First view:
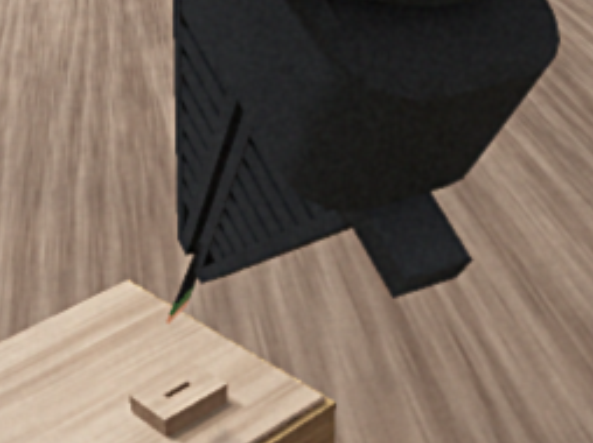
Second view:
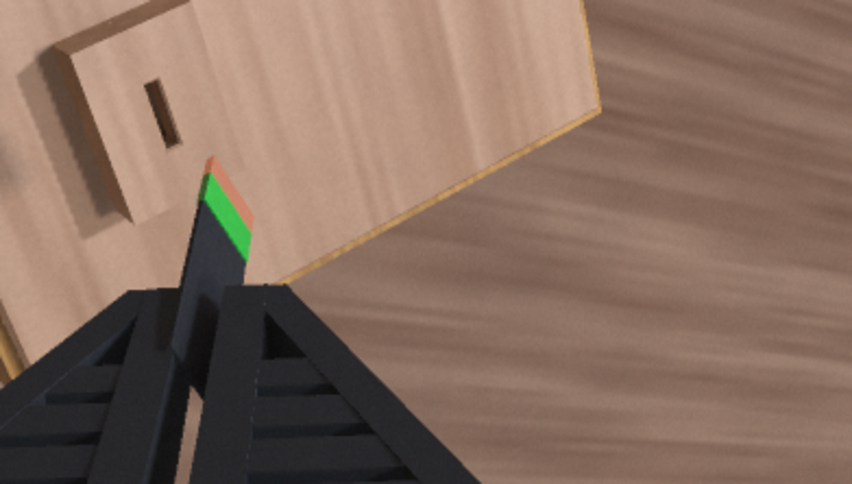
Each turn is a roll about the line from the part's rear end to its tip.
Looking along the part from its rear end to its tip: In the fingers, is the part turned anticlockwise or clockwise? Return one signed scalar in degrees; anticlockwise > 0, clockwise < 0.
+27
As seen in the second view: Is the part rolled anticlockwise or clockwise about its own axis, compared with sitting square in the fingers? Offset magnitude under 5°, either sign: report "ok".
Anticlockwise
